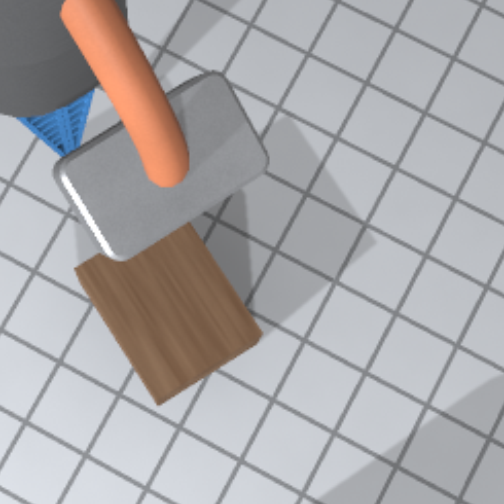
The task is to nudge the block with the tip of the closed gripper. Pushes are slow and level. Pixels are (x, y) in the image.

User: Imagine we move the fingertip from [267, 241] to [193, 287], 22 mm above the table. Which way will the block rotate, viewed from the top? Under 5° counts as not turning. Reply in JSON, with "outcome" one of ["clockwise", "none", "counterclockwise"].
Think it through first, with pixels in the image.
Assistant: In the image, it goes mostly left.
The center of mass is at [167, 307].
The push's line passes through the center of mass.
Pushing left, through the center of mass, slides it with almost no turn.
Answer: {"outcome": "none"}
